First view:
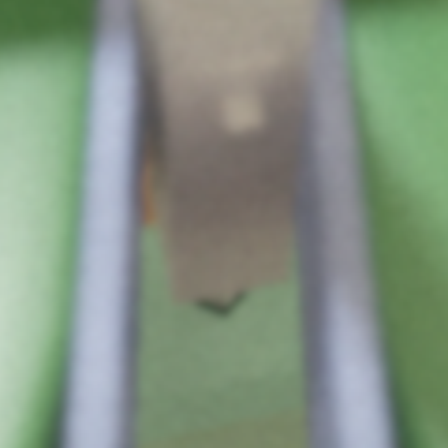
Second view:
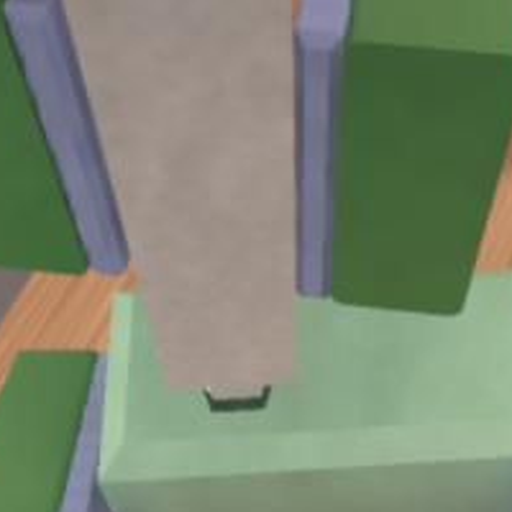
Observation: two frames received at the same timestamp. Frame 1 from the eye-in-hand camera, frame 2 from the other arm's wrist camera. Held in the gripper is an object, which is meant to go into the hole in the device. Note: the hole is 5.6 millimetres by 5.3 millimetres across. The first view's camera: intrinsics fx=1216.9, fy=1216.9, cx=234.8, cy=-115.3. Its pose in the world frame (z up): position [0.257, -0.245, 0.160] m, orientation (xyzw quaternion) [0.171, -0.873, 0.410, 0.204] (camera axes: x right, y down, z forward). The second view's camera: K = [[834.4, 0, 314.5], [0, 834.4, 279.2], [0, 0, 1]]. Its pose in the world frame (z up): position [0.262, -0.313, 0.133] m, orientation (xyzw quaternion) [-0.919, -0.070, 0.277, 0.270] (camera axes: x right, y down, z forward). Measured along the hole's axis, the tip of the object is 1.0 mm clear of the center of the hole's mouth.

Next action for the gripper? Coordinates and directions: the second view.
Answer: It's lined up and straight, so slide it straight in.
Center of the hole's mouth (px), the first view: (215, 278)
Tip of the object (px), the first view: (216, 272)
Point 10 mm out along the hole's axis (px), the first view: (217, 204)
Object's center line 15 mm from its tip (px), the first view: (218, 153)
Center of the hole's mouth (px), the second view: (237, 379)
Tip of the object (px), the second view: (236, 370)
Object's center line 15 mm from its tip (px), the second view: (217, 222)
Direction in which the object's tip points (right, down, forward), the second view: [-0.01, 0.59, 0.81]
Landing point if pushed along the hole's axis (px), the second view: (237, 378)
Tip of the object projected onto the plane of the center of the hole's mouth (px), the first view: (216, 279)
